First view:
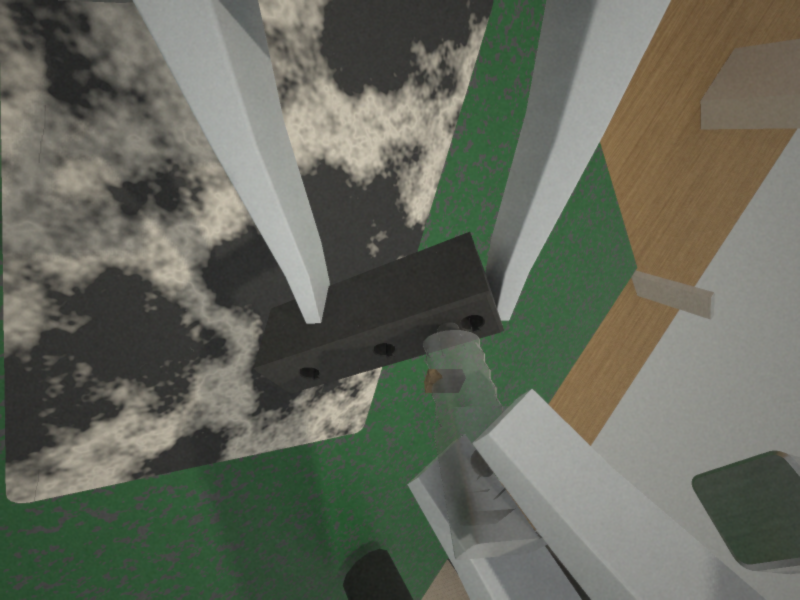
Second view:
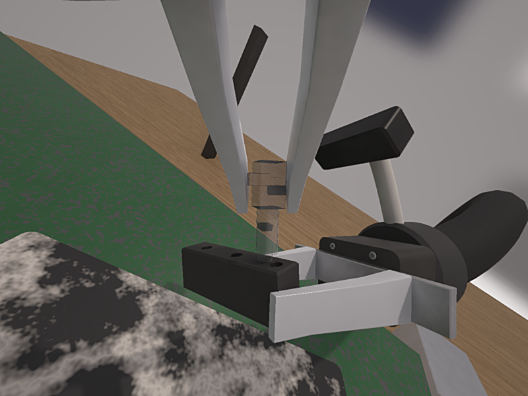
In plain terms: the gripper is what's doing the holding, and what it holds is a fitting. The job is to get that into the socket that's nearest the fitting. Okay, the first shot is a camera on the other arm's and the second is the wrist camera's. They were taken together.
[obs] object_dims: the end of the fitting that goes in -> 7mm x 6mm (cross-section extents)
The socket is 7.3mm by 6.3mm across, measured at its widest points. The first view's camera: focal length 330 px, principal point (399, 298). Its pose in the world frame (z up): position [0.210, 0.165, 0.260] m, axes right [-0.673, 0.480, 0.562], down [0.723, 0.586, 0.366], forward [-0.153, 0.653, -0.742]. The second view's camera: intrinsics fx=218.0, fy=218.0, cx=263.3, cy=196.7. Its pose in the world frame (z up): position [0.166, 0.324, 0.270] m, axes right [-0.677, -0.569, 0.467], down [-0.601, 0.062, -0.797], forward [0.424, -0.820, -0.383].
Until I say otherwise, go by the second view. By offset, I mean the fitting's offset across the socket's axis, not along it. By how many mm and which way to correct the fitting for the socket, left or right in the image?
5 mm right
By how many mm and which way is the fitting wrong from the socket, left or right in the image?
5 mm left
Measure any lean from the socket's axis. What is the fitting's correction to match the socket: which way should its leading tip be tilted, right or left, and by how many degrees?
Right, 3.8 degrees
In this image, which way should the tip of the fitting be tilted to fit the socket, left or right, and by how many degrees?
Right, 3.8 degrees
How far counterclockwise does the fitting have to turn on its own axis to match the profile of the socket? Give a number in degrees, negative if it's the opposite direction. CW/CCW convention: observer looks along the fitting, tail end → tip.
32.8
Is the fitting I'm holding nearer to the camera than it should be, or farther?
It's farther than it should be.
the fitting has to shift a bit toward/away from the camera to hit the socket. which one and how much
toward, 5 mm
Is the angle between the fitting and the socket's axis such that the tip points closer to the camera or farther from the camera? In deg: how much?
1.1 deg farther
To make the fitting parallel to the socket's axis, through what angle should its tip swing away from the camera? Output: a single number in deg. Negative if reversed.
-1.1
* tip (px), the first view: (447, 329)
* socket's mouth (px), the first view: (472, 323)
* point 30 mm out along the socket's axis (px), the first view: (500, 434)
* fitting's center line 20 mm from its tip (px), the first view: (464, 394)
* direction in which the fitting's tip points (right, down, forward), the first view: [-0.09, -0.69, 0.72]
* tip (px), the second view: (266, 260)
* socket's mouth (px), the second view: (275, 264)
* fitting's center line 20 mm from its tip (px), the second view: (267, 220)
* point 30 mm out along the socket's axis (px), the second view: (273, 201)
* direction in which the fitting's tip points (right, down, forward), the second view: [-0.03, 1.00, 0.07]
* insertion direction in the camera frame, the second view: [0.03, 1.00, 0.05]
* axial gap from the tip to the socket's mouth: 0 mm
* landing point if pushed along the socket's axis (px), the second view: (266, 260)
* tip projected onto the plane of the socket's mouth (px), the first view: (447, 328)
